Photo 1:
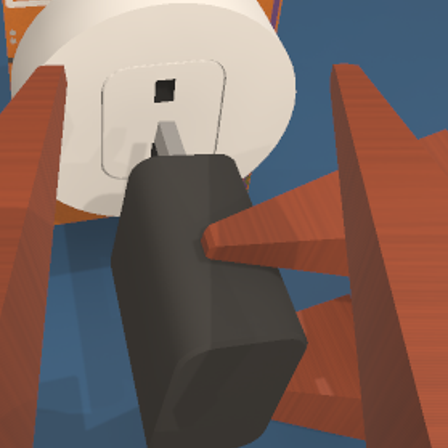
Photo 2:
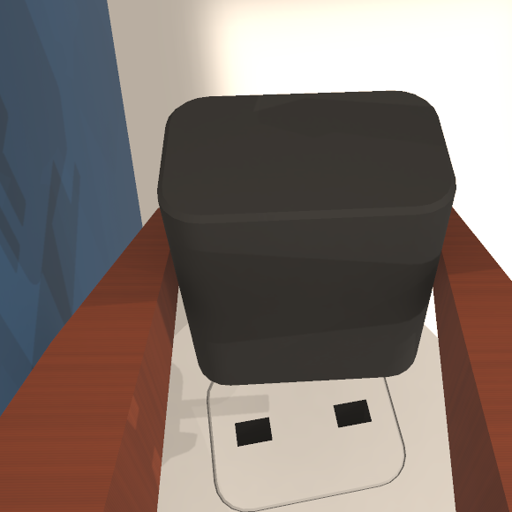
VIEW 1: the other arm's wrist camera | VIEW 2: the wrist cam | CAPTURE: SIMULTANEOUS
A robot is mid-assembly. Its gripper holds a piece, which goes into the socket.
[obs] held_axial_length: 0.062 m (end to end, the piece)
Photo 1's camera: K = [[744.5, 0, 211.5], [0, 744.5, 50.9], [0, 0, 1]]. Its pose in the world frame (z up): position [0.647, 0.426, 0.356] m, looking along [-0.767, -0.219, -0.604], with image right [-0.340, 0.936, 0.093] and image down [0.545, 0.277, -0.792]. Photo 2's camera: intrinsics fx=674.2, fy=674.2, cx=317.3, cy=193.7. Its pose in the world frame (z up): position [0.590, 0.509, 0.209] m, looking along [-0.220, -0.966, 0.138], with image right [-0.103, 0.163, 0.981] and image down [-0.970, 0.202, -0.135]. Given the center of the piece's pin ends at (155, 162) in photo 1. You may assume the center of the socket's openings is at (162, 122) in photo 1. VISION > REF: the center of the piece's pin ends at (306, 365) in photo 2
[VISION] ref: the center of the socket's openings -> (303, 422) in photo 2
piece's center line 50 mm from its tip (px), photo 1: (208, 343)
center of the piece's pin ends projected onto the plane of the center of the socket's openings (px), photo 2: (306, 399)
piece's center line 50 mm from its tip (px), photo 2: (305, 206)

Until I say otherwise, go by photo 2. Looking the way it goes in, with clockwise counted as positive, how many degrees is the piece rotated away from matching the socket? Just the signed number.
+7

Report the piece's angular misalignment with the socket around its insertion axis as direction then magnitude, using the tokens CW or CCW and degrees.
CW 7
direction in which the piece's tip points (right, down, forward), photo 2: [-0.01, 0.67, 0.74]
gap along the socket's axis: 1.56 cm
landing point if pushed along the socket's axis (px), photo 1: (143, 120)

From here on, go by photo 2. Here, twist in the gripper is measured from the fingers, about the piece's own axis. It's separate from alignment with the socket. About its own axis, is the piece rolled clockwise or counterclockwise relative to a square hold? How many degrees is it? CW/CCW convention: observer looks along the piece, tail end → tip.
counterclockwise, 3 degrees

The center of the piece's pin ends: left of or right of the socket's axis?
right

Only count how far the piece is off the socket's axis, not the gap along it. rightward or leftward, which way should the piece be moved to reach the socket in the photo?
leftward

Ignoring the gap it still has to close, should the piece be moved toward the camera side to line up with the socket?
Yes

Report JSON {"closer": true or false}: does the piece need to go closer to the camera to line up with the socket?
{"closer": true}
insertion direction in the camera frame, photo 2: [-0.01, 0.67, 0.74]
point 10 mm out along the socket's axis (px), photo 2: (303, 402)

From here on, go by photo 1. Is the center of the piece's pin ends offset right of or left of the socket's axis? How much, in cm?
left, 0.46 cm

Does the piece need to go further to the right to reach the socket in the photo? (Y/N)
Y

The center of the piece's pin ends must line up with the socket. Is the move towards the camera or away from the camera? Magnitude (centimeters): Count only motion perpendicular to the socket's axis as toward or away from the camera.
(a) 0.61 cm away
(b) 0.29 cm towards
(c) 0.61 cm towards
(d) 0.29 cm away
d

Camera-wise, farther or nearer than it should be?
Nearer
